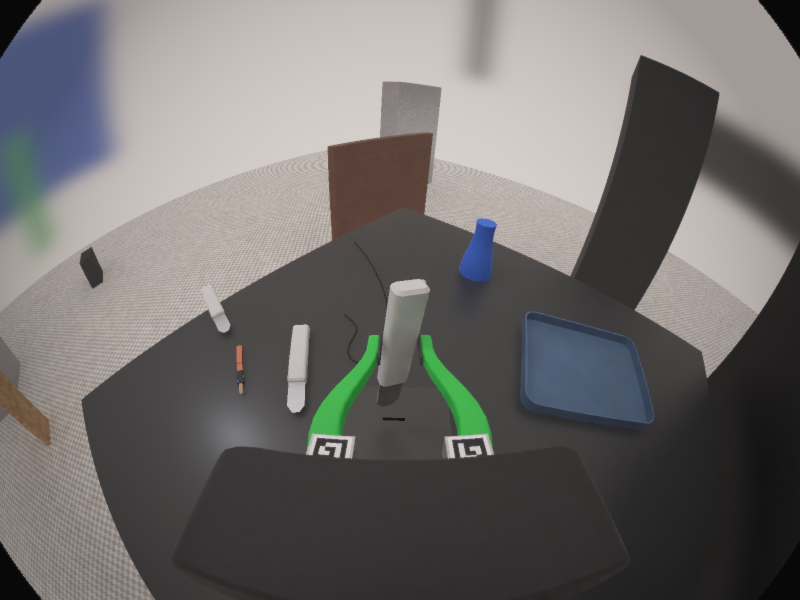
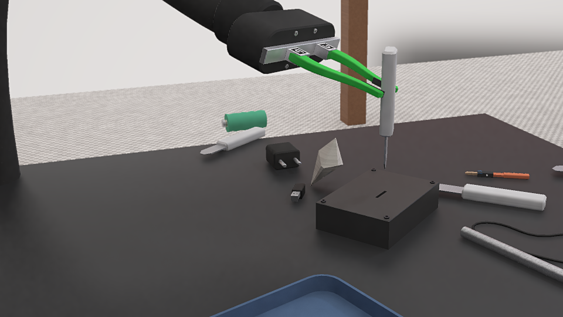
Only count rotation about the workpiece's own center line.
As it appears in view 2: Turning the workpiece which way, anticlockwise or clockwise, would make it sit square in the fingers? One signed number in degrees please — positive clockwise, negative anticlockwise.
23
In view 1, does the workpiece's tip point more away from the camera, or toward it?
away
